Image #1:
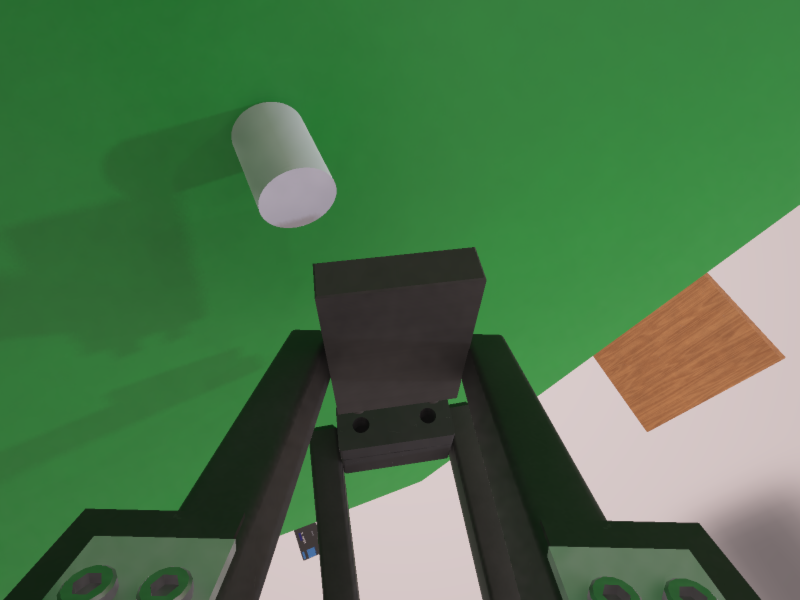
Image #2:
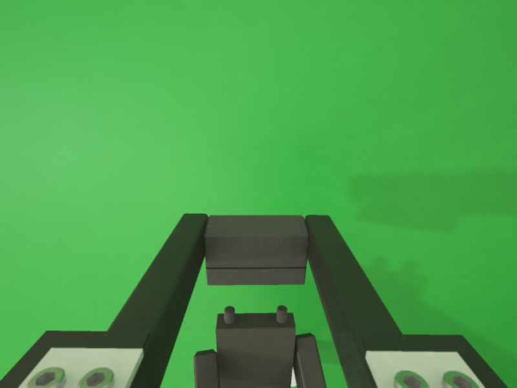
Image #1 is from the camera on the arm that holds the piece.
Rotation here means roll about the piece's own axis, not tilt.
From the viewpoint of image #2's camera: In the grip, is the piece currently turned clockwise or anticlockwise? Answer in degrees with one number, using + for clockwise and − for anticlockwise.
10
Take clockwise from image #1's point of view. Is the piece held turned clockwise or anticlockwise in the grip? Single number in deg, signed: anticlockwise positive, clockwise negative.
10
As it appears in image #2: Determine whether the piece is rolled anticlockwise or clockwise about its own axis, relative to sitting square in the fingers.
clockwise
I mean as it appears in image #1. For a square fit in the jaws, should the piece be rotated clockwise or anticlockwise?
clockwise
